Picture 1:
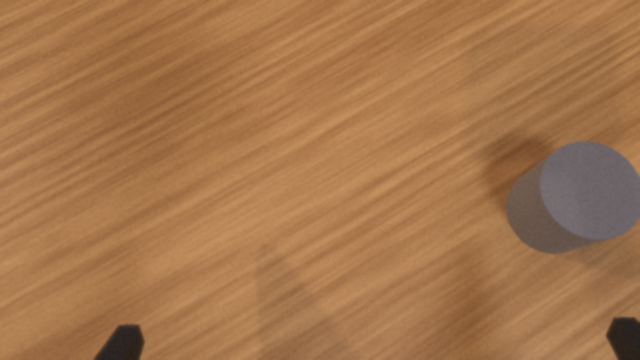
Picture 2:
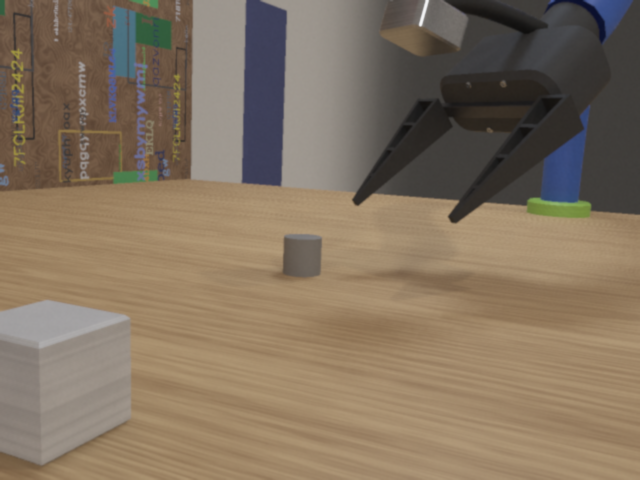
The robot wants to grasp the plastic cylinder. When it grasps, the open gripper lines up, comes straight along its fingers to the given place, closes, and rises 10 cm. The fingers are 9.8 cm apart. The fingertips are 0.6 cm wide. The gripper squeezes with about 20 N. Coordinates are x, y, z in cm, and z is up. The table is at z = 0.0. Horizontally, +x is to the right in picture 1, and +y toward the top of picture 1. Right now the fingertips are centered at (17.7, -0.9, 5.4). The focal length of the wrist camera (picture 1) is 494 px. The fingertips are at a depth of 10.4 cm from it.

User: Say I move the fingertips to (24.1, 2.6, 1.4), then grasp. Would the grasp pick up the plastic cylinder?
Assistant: Yes.

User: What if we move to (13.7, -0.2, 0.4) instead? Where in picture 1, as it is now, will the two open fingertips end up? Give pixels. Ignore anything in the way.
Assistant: (75, 307) and (390, 302)

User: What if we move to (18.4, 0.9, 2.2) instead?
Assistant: (216, 263) and (564, 257)

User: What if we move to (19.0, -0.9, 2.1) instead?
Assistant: (235, 331) and (594, 326)

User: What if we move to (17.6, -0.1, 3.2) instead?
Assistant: (171, 298) and (553, 292)
